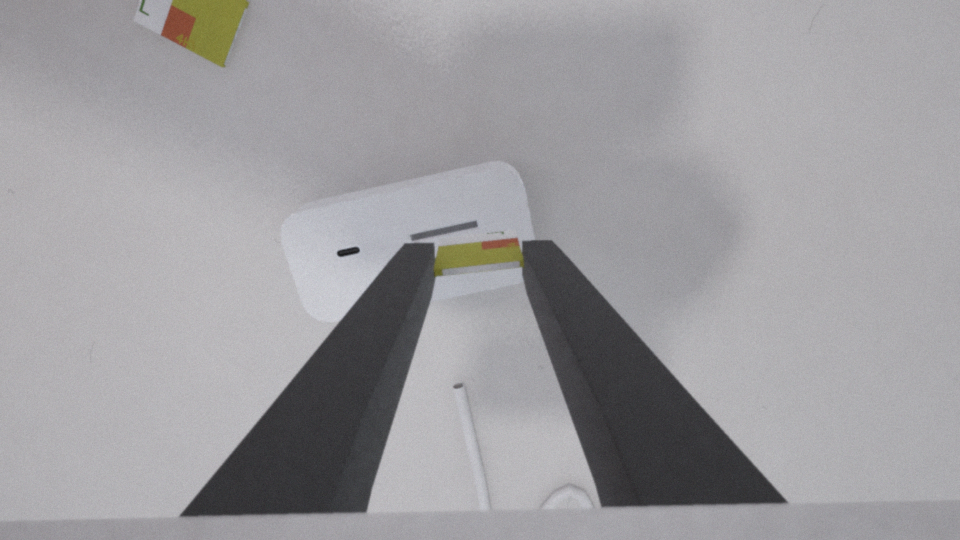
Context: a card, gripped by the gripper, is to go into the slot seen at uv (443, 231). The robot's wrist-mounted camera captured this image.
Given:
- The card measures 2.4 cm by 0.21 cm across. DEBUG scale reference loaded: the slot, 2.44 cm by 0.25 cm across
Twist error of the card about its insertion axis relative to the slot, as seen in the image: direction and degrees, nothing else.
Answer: clockwise 5.9°
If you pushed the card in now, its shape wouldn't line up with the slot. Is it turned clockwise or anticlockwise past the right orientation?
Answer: It's turned clockwise past it.
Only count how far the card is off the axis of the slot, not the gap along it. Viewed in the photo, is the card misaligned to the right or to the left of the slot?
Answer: Right
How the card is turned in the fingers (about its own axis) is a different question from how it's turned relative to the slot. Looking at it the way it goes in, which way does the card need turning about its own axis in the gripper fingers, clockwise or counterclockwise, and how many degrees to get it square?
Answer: 5.3° clockwise
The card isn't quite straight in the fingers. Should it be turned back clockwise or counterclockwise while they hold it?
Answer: It should be turned back clockwise, 5.3 degrees.
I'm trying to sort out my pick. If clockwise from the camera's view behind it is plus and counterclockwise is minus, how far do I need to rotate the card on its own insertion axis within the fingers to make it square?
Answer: 5.3°
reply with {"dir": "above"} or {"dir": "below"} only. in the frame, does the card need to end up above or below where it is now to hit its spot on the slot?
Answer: {"dir": "below"}
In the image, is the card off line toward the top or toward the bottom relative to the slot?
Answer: Toward the top
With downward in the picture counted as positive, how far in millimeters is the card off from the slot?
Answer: -3.9 mm
